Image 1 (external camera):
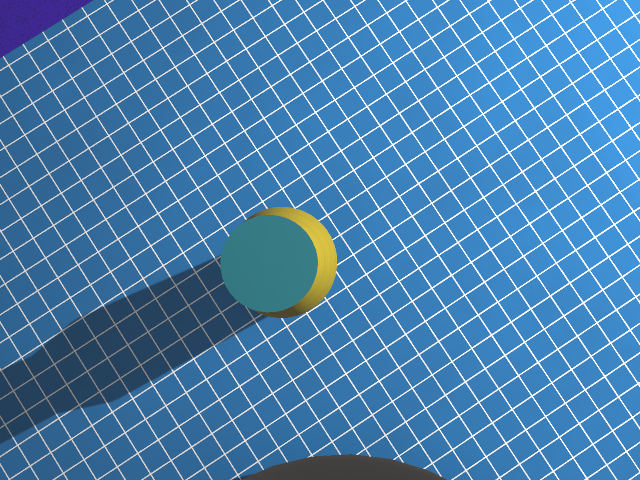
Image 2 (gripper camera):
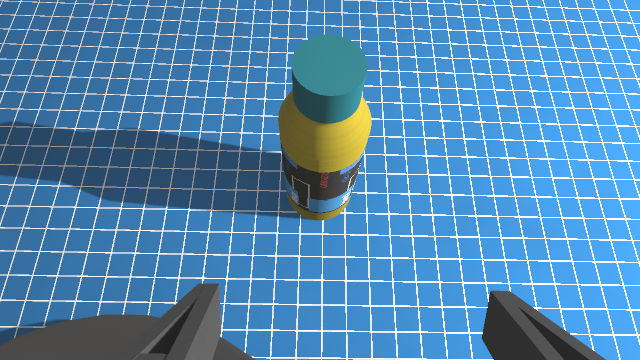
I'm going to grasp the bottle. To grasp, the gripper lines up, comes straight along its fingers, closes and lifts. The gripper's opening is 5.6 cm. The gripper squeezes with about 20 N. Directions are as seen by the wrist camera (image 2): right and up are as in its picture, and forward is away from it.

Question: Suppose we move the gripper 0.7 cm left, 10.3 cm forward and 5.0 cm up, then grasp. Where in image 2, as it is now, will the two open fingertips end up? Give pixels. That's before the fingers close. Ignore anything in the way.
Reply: [261, 130] and [380, 135]

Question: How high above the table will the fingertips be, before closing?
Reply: 7.9 cm

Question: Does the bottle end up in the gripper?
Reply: Yes.
